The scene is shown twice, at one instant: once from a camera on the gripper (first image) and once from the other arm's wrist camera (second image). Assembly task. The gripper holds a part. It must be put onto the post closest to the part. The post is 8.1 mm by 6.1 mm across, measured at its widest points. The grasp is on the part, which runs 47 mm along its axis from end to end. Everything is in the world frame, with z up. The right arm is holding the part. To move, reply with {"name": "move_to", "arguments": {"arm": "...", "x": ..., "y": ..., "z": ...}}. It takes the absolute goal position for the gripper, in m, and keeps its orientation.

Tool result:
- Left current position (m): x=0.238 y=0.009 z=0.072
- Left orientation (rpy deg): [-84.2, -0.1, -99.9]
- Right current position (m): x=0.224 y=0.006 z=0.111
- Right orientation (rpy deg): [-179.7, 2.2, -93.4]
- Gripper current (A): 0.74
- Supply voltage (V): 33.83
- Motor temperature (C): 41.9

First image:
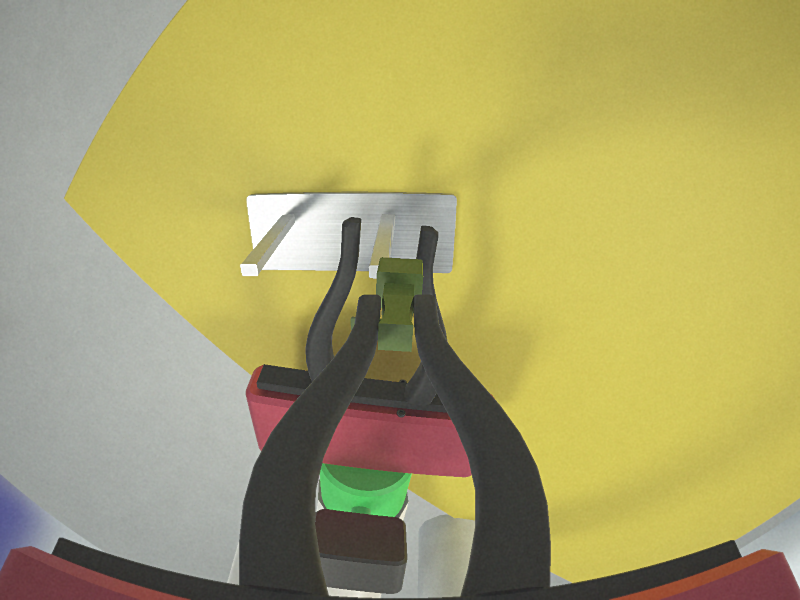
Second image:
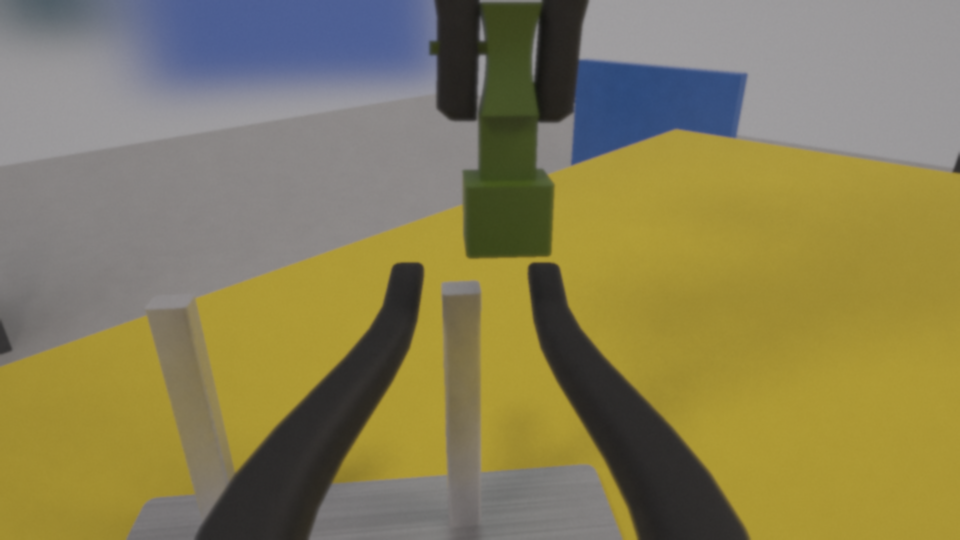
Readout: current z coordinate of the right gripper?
0.111
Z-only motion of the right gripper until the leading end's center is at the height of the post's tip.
{"name": "move_to", "arguments": {"arm": "right", "x": 0.224, "y": 0.006, "z": 0.103}}
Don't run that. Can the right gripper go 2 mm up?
{"name": "move_to", "arguments": {"arm": "right", "x": 0.224, "y": 0.006, "z": 0.113}}
